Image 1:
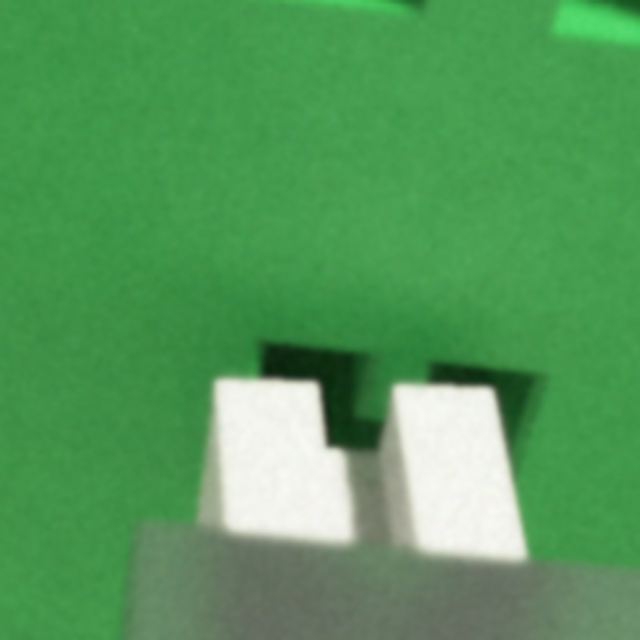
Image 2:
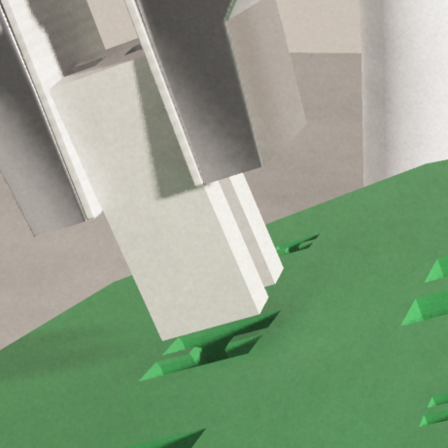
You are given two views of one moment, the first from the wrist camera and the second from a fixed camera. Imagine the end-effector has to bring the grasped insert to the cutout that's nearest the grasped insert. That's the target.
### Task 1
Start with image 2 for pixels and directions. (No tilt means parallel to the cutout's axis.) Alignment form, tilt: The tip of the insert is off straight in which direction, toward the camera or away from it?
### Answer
The tip is off straight by 5° away from the camera.

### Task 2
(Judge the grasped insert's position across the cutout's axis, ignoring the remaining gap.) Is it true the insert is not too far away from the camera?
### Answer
No

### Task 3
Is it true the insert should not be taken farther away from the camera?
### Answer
Yes

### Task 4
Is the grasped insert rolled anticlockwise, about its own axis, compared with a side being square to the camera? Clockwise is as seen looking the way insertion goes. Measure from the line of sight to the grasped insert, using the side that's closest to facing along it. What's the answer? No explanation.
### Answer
no

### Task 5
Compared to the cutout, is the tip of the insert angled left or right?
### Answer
Right.

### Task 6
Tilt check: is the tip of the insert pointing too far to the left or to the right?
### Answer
right
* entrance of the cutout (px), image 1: [379, 456]
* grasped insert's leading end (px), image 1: [335, 477]
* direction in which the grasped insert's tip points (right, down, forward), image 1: [-0.09, -0.71, 0.69]
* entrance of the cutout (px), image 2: [211, 344]
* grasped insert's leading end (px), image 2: [223, 303]
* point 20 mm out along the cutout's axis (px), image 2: [157, 203]
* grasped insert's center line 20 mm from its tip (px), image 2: [164, 168]
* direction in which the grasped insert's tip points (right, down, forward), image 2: [0.39, 0.89, 0.25]
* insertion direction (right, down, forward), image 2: [0.35, 0.92, 0.16]
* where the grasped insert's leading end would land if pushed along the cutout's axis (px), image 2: [234, 332]
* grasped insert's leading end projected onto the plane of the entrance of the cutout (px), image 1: [336, 420]

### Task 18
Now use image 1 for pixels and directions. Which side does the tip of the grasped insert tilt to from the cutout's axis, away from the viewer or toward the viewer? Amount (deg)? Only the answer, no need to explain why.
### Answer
1° toward
